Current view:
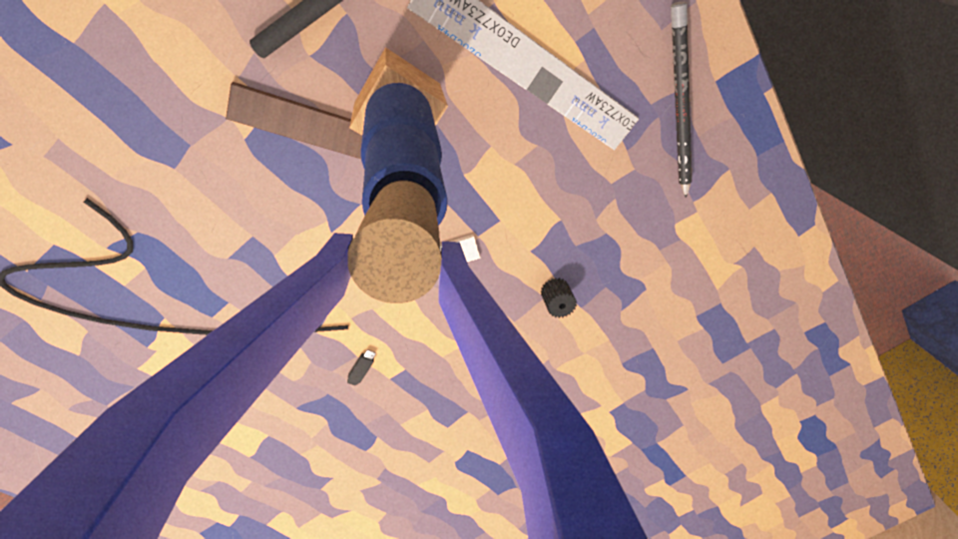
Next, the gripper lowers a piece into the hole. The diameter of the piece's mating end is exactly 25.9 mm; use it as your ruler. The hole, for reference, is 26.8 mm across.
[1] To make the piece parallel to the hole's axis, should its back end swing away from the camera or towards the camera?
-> away

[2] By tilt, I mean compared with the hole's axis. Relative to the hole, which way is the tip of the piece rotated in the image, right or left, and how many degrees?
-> Right, 5 degrees

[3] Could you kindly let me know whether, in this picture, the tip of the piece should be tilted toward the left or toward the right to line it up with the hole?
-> The tip should be tilted toward the left.

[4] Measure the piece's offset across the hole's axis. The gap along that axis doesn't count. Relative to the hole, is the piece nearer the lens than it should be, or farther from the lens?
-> Farther

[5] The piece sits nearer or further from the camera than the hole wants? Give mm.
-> Further, 1 mm.

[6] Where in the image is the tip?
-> (404, 210)

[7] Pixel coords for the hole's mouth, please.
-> (405, 204)

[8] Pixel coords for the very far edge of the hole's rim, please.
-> (407, 235)

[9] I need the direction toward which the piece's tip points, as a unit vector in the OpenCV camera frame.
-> [-0.06, -0.44, 0.90]

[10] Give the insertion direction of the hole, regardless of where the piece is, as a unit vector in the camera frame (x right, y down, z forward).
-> [-0.15, -0.53, 0.83]

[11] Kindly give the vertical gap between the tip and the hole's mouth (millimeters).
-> 3 mm

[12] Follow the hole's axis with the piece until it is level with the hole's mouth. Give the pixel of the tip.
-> (404, 206)
